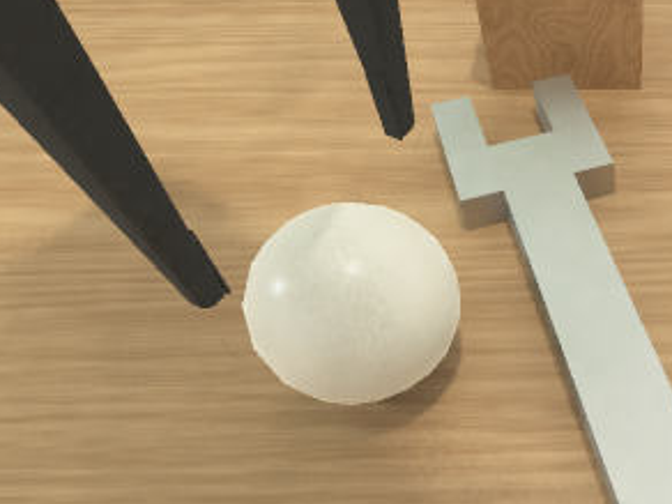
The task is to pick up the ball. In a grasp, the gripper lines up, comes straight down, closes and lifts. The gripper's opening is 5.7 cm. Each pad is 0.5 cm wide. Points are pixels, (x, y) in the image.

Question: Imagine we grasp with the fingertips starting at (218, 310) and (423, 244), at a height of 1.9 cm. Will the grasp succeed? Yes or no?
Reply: No
